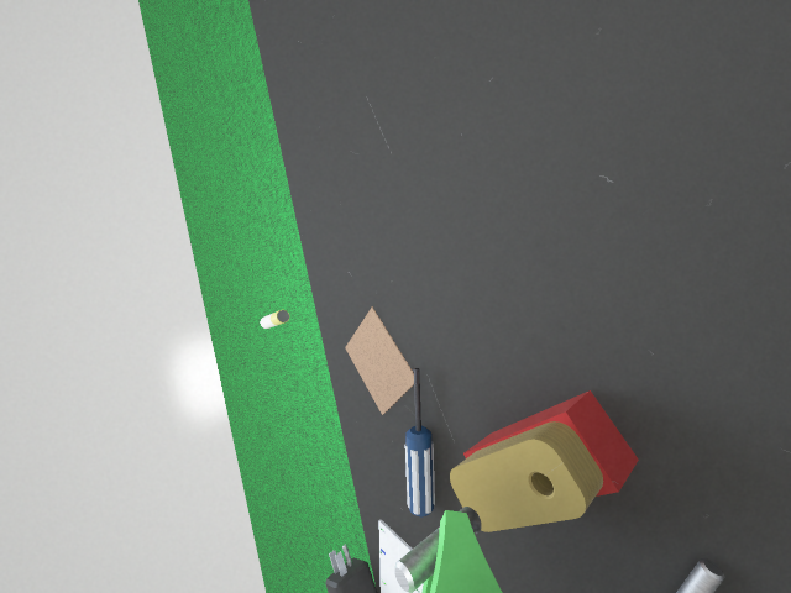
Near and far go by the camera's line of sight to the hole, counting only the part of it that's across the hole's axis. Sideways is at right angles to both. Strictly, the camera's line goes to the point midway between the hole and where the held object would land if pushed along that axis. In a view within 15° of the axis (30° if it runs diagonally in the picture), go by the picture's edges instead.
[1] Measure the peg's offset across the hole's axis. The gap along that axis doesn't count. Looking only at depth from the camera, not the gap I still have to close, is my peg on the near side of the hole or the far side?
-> It's on the near side.
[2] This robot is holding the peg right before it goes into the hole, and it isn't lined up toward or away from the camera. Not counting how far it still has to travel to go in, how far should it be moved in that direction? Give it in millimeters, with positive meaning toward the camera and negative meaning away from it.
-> -4.5 mm
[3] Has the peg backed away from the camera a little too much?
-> No
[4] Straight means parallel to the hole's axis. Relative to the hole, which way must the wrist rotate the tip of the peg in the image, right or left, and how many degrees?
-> Left, 2 degrees
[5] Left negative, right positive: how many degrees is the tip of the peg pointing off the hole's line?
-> 2°
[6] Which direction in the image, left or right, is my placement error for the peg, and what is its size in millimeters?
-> Left, 7.6 mm
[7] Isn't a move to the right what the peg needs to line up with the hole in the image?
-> Yes
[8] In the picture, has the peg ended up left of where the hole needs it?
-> Yes
